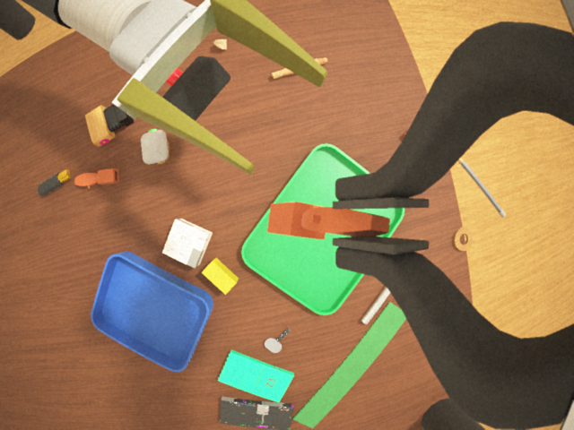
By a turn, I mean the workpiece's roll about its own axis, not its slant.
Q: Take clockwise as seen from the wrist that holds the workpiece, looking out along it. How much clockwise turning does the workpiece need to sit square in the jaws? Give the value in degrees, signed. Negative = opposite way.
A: -9

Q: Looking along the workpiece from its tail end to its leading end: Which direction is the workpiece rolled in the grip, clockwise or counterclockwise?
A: Clockwise

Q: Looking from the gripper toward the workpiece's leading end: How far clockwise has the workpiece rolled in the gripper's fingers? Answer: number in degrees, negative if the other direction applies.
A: 9
